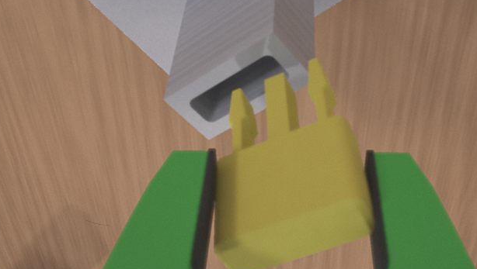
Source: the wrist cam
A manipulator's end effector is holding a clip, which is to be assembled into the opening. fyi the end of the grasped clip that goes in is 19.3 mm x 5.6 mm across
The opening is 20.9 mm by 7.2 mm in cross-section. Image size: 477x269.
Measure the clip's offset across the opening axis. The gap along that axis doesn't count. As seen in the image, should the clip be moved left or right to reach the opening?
Left
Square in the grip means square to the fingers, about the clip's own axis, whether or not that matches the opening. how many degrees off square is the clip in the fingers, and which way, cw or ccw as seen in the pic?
24° ccw
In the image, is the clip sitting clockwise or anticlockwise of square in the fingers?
anticlockwise
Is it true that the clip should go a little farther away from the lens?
Yes
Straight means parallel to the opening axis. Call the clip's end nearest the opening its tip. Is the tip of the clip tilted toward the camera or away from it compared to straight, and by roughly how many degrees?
Away from the camera, 3°
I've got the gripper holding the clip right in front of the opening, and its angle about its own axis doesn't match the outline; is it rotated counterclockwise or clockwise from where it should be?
It's rotated 13° clockwise from where it should be.
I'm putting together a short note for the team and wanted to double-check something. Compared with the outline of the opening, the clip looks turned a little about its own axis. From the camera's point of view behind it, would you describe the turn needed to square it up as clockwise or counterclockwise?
Counterclockwise
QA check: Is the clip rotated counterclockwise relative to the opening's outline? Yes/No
No
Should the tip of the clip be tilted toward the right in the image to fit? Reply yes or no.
yes
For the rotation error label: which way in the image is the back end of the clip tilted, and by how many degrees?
Right, 4°
